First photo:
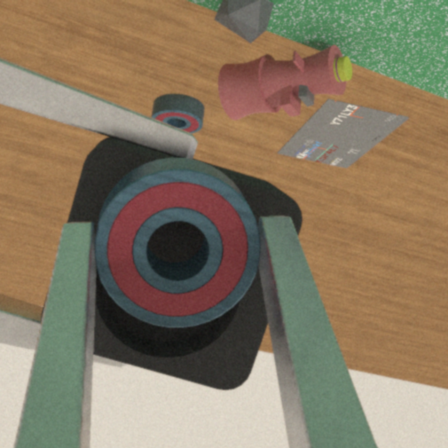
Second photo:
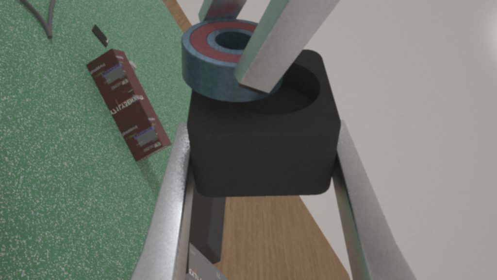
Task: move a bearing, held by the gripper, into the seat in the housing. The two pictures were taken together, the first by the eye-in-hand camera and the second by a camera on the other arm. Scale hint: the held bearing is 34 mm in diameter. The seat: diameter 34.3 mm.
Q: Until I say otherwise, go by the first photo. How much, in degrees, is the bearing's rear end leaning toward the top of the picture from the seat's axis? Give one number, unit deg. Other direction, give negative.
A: -6
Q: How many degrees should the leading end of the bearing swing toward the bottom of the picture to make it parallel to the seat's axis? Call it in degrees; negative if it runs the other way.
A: +6
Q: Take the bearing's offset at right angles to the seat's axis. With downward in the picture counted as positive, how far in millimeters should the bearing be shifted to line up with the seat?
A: +13.7 mm
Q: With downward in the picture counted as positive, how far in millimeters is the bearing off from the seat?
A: -13.7 mm
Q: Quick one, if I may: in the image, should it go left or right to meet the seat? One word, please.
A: left
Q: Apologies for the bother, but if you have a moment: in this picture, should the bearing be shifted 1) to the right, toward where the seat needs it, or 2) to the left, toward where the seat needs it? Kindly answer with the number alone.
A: 2
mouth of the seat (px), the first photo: (167, 287)
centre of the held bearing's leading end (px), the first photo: (175, 234)
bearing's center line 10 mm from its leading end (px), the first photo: (177, 248)
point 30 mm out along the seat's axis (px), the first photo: (172, 326)
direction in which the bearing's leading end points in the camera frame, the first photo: [-0.02, -0.31, 0.95]
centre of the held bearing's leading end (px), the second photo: (232, 73)
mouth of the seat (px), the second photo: (271, 84)
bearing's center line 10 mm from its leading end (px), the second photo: (234, 46)
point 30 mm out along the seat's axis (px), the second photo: (274, 2)
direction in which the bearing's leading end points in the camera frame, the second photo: [-0.09, 0.77, 0.63]
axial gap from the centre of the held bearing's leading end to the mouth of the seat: 6.9 mm
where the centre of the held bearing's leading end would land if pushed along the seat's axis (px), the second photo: (233, 90)
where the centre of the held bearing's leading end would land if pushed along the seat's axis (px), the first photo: (173, 229)
